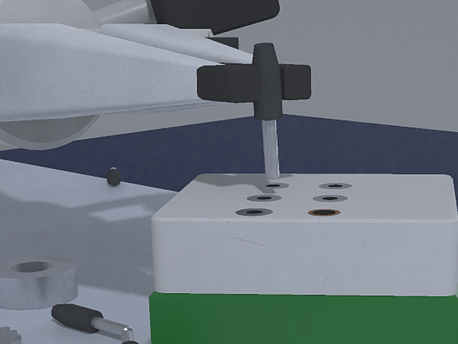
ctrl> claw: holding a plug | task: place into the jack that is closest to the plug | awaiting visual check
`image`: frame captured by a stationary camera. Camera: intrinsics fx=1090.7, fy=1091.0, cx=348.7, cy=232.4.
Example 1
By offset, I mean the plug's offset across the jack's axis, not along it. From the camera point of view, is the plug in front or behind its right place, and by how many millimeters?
Behind, 2.5 mm
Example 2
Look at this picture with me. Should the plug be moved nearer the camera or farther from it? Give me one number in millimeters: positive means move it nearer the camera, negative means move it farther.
+2.5 mm
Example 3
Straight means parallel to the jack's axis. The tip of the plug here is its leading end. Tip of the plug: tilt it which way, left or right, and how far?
2° to the left
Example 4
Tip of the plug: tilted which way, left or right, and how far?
2° to the right
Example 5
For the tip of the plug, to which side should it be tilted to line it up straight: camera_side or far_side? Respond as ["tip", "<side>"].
["tip", "camera_side"]
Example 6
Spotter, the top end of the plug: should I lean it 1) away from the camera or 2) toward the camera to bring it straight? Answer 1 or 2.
1
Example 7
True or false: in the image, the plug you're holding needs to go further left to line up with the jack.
True
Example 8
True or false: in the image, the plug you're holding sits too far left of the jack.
False
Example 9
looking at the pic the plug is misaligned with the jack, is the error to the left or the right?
to the right
